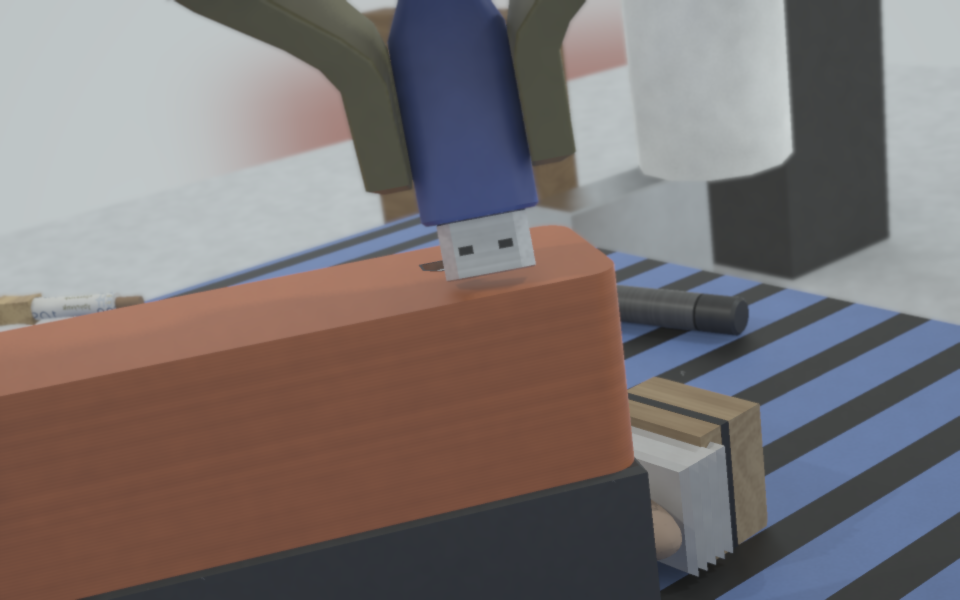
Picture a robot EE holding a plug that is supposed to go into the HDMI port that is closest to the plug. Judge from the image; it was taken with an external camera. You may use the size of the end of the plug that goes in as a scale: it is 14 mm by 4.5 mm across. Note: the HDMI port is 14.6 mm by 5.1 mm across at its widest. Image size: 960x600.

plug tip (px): (491, 274)
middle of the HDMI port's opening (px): (467, 260)
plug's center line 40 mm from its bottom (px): (443, 17)
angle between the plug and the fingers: 28°
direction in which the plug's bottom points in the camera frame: [0.18, 0.98, 0.04]
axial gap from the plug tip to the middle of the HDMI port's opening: 1.7 mm
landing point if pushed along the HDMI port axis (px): (492, 284)
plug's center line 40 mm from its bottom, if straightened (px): (456, 12)

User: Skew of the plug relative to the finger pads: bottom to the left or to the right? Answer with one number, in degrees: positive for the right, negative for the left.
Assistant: 0

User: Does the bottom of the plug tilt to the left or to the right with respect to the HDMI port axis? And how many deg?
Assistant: right, 3°

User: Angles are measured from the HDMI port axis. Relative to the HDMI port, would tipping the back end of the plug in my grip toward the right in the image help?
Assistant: Yes

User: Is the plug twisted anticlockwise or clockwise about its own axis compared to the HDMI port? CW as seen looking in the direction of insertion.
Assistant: clockwise

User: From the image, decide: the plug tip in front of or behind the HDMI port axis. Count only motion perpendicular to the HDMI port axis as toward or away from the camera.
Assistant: in front

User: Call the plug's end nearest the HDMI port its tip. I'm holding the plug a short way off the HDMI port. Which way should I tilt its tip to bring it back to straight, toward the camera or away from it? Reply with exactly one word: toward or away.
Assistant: away

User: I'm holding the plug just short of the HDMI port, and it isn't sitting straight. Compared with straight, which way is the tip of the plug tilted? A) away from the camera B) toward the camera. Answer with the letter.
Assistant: B
